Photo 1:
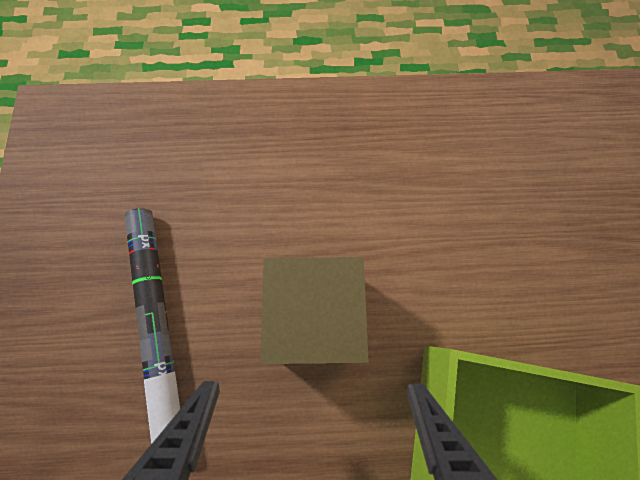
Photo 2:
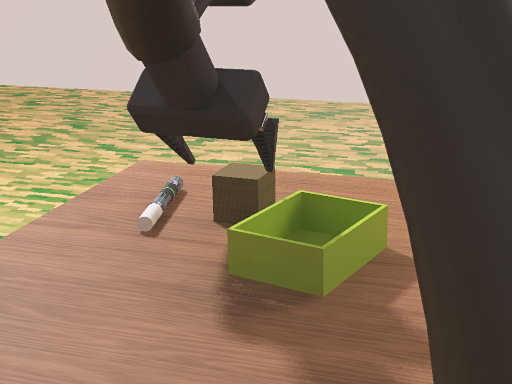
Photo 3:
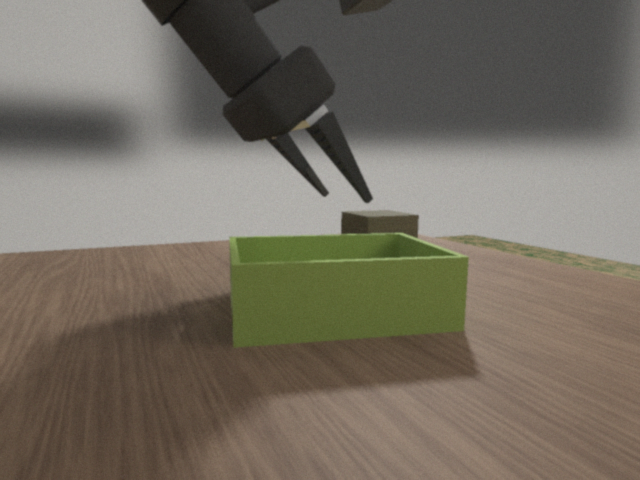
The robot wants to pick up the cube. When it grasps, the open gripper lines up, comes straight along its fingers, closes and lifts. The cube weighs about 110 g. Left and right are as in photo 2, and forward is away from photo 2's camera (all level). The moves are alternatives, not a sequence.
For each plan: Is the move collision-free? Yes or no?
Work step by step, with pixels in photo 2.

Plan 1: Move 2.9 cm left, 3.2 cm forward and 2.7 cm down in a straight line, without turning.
Path of the gripper's tip: (230, 165) to (204, 183)
Height above the table: 6.4 cm to 3.7 cm
After 2.7 cm, a finger hits the cube at (251, 179).
Answer: No

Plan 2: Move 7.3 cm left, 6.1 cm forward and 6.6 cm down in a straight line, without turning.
Path of the gripper's tip: (230, 165) to (166, 210)
Height above the table: 6.4 cm to -0.2 cm
After 2.8 cm, a finger hits the cube at (251, 179).
Answer: No

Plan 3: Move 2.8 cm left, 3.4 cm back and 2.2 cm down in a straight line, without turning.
Path of the gripper's tip: (230, 165) to (201, 198)
Height above the table: 6.4 cm to 4.2 cm
Nothing is in the way.
Answer: Yes
